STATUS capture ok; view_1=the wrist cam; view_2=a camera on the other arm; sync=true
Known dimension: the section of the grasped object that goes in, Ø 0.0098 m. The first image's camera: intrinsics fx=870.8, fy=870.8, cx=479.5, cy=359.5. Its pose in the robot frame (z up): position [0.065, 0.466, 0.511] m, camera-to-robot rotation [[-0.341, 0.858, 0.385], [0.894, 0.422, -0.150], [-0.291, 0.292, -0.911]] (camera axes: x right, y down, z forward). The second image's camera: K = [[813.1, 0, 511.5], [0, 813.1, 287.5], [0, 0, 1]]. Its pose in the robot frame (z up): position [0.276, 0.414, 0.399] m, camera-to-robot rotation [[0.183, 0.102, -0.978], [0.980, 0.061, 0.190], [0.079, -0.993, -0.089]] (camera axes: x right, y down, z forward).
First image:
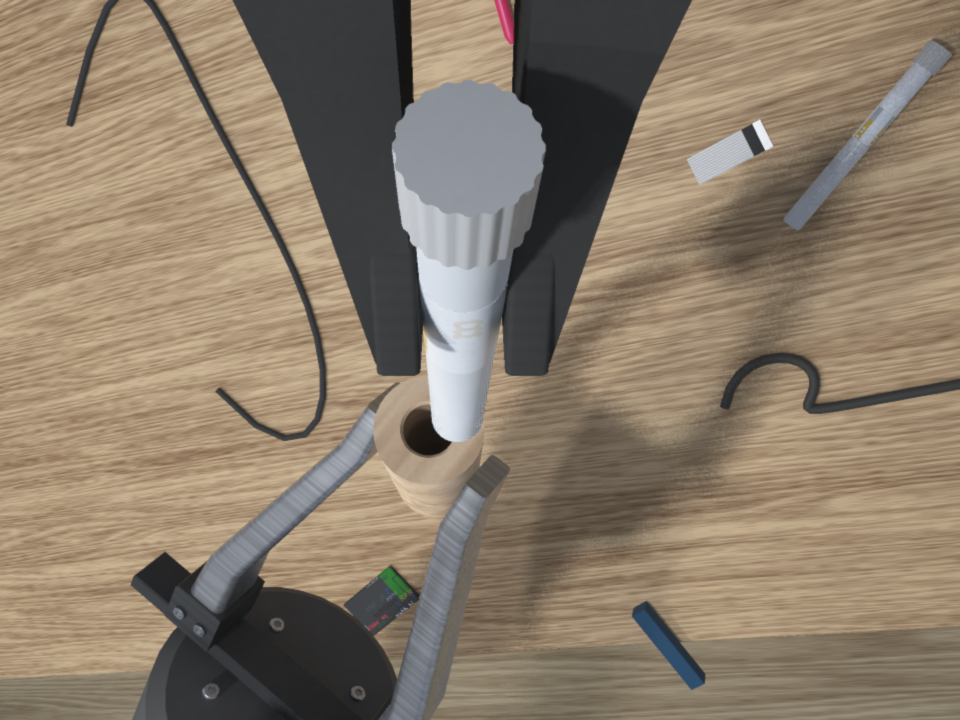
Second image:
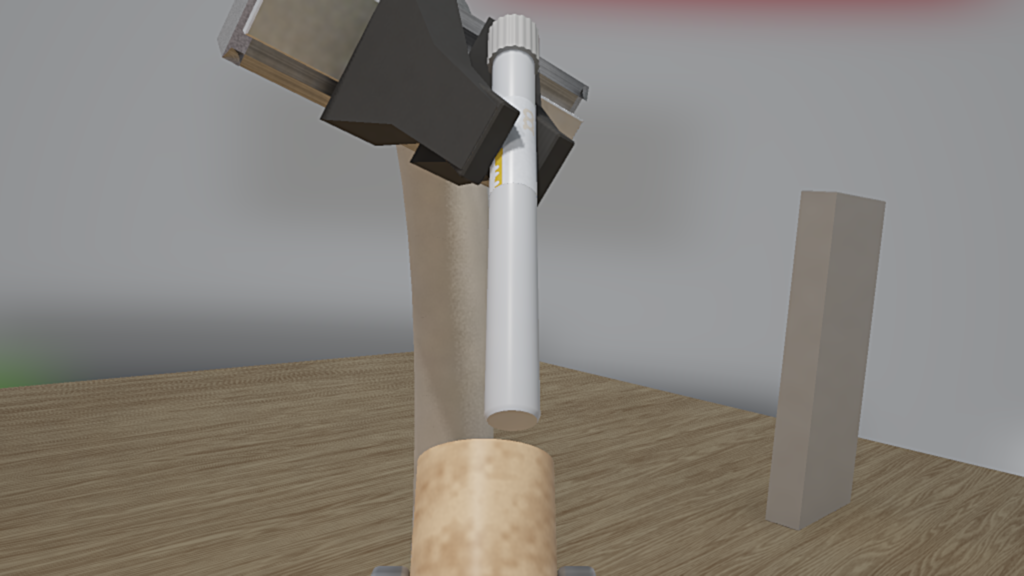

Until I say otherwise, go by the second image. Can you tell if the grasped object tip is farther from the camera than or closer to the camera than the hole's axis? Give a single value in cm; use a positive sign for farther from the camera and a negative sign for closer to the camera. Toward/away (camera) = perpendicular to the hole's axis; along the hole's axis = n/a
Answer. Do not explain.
0.37
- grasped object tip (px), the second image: [512, 420]
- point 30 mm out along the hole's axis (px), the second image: [488, 308]
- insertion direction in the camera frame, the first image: [-0.02, 0.27, 0.96]
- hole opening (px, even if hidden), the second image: [485, 464]
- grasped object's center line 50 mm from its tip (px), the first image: [460, 338]
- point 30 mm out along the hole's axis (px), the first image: [423, 394]
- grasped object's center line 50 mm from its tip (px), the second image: [513, 197]
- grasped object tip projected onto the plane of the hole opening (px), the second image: [512, 472]
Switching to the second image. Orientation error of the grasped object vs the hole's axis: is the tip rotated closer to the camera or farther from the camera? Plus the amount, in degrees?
closer, 0.6°
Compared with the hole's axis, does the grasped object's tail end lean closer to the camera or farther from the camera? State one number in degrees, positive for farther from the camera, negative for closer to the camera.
0.6
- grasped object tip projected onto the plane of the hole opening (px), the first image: [457, 427]
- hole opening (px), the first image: [429, 429]
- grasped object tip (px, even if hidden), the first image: [457, 417]
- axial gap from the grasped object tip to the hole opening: 0.94 cm
